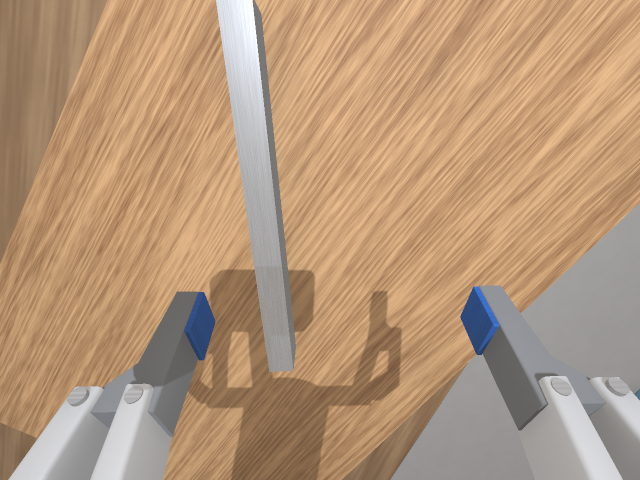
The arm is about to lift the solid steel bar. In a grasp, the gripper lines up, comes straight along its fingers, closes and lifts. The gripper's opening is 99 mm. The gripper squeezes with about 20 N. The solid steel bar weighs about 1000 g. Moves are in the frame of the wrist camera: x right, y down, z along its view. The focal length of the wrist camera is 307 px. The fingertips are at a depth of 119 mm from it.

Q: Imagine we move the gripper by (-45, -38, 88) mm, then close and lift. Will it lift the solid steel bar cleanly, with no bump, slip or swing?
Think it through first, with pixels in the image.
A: Open fingertips: (191, 222) and (337, 219)
Their height above the table: 19 mm
Way in: clear.
The fingers overlap it by 13 mm from their tips.
Width at the pads: 19 mm
Once gripped, the pads press on it head-on.
Weight: about 1000 g
Center of mass: (265, 215)
The pads can hold that.
Answer: Yes.
